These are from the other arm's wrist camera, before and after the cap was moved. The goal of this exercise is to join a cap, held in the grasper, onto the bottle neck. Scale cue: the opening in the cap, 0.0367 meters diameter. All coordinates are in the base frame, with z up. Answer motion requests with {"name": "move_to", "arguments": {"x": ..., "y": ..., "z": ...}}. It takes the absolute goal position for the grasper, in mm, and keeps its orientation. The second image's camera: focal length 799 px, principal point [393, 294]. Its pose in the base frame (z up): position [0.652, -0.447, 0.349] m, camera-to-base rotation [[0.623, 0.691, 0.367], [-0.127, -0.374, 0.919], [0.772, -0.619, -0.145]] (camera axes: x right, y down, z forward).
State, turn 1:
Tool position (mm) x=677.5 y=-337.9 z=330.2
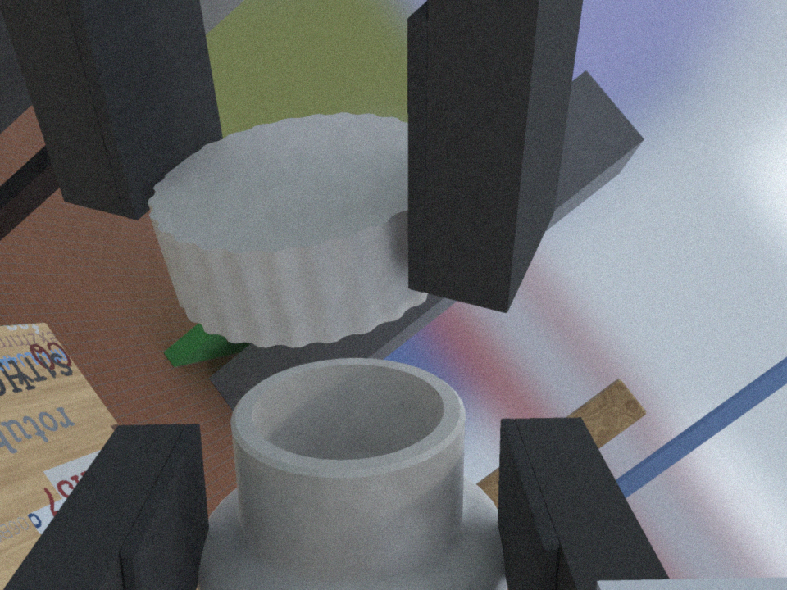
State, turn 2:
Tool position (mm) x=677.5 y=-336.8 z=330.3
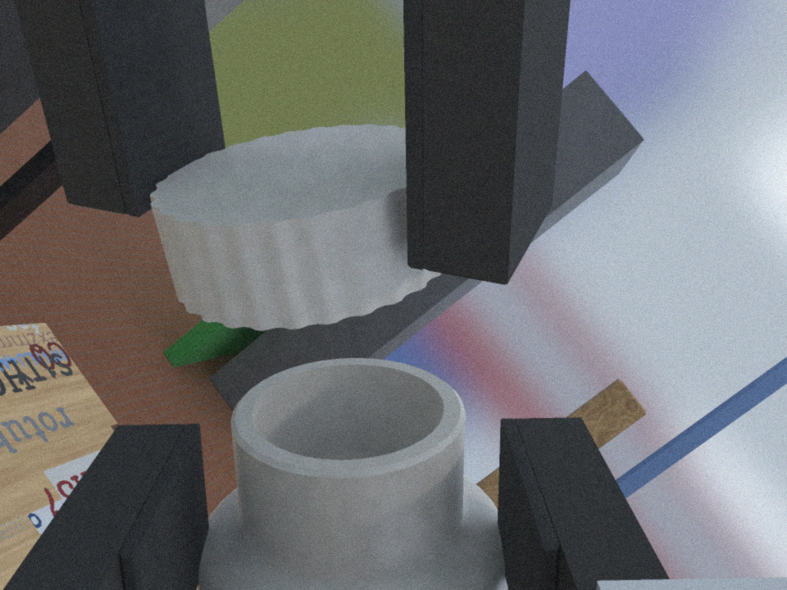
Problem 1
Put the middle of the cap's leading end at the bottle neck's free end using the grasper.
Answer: {"name": "move_to", "arguments": {"x": 697.5, "y": -340.9, "z": 319.3}}
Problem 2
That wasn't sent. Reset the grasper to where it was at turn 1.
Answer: {"name": "move_to", "arguments": {"x": 677.5, "y": -337.9, "z": 330.2}}
